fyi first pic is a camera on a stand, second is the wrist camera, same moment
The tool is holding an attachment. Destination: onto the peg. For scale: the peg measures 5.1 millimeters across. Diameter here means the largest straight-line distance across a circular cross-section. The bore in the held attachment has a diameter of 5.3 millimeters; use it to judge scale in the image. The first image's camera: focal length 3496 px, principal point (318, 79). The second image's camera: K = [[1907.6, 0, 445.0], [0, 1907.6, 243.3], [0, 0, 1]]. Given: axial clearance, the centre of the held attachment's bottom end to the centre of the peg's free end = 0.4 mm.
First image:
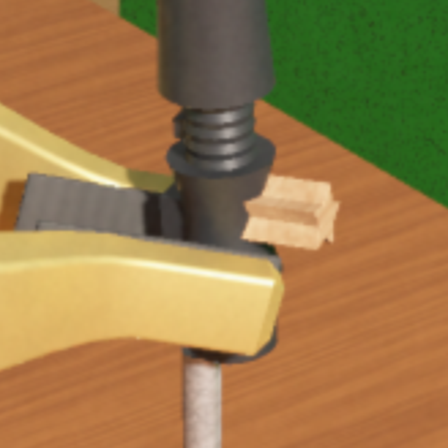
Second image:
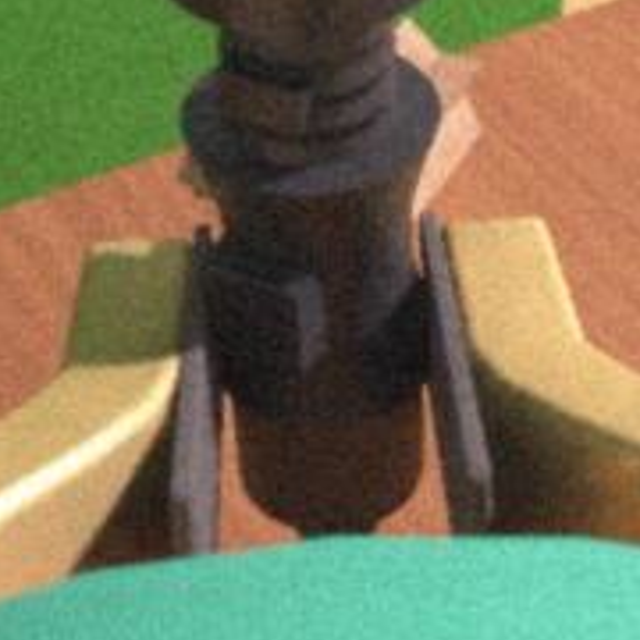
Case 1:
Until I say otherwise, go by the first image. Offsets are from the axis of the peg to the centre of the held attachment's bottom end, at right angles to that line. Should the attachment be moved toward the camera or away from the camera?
toward the camera

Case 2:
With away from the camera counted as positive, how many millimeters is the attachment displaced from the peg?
0.7 mm

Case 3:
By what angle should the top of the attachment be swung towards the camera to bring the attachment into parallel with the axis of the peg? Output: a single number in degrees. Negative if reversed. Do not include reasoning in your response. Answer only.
0
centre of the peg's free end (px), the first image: (200, 349)
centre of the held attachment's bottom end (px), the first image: (233, 343)
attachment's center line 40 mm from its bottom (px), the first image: (215, 64)
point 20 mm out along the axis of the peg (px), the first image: (199, 212)
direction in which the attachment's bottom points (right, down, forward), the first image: [0.05, 0.90, 0.43]
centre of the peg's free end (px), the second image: (337, 519)
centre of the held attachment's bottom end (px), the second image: (331, 465)
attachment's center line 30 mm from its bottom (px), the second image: (308, 73)
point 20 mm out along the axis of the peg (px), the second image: (325, 261)
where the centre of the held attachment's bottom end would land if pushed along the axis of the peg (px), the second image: (332, 470)
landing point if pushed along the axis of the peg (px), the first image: (233, 346)
